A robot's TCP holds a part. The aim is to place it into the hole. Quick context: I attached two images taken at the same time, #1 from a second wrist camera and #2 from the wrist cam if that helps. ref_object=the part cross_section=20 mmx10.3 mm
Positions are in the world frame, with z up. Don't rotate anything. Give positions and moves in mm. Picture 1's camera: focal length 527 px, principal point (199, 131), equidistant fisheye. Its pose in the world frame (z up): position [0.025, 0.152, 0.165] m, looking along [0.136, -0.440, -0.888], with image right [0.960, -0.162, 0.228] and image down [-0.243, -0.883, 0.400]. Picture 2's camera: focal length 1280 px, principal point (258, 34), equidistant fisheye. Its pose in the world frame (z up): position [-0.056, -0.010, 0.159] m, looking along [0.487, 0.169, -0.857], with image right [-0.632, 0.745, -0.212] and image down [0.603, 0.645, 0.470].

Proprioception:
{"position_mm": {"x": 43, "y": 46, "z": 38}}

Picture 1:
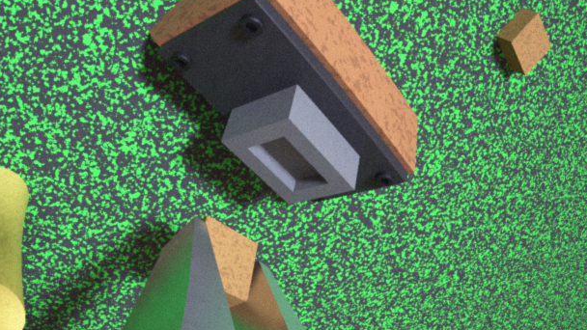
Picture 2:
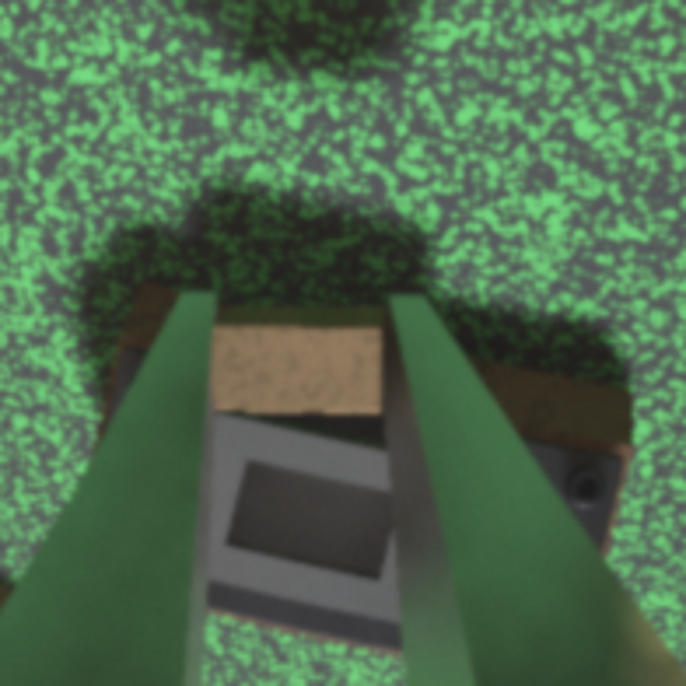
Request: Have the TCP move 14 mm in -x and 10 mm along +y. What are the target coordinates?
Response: {"x": 29, "y": 56, "z": 38}
